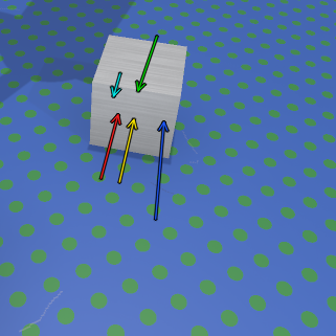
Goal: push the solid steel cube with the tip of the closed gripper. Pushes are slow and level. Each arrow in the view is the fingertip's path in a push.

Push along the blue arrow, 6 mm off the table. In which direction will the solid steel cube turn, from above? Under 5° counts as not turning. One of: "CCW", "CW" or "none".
CCW

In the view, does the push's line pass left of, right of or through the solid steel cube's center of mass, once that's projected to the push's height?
Right of it

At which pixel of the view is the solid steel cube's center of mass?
[138, 95]

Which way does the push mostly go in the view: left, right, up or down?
up

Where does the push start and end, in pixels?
From [155, 219] to [163, 122]
